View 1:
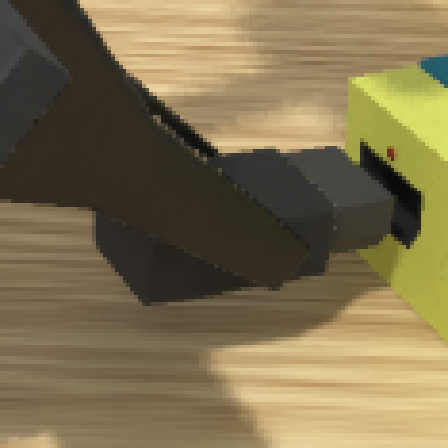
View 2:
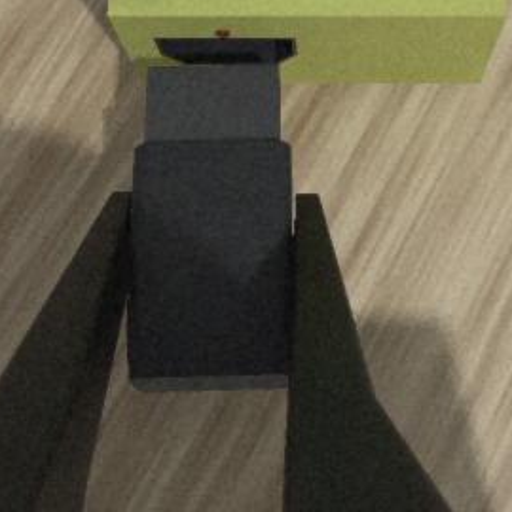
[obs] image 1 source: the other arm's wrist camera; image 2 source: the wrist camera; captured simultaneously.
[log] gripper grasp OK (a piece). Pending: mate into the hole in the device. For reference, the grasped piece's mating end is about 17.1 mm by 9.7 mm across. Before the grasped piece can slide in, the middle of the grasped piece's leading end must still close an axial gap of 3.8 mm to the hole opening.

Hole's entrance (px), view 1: (388, 198)
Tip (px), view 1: (361, 198)
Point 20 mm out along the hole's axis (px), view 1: (271, 226)
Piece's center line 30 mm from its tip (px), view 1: (183, 229)
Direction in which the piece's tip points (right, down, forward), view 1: [0.86, -0.18, 0.48]
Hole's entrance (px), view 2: (228, 51)
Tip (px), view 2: (216, 78)
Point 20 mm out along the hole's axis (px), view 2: (223, 198)
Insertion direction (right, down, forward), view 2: [0.00, -0.95, 0.32]
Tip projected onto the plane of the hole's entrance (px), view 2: (217, 51)
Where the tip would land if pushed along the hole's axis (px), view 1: (383, 193)
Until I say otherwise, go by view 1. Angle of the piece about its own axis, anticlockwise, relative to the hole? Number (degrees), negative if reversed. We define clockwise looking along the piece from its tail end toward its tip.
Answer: -1
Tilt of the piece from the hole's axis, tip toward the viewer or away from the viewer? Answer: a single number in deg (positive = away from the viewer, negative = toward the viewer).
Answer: 4
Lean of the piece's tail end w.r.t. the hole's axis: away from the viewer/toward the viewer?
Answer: Toward
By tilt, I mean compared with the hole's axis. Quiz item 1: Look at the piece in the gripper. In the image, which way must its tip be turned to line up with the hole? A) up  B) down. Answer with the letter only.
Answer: A
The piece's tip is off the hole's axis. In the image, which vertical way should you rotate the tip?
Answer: Up
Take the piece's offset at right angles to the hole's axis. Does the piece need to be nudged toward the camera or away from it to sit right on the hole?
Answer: Toward it
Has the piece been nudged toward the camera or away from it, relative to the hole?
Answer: Away from it
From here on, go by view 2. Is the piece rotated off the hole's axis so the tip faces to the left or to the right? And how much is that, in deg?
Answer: Left, 1°
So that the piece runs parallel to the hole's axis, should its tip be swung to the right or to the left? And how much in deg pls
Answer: Right, 1°
